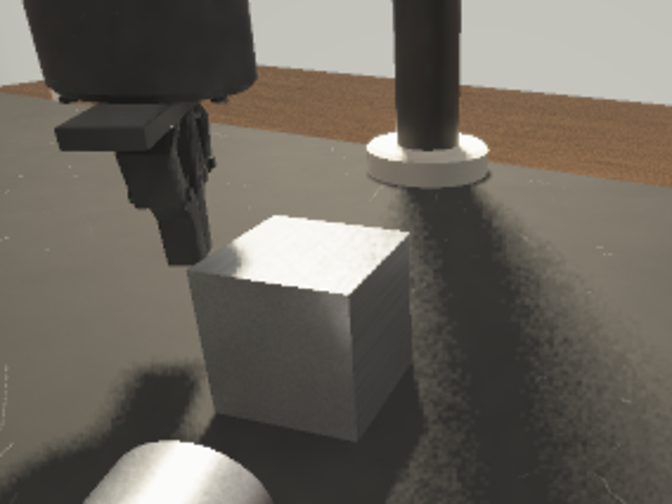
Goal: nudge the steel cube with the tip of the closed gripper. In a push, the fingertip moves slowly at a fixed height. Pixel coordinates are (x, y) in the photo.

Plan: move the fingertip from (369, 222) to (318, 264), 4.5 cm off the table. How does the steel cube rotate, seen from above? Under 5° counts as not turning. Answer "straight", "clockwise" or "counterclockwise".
straight
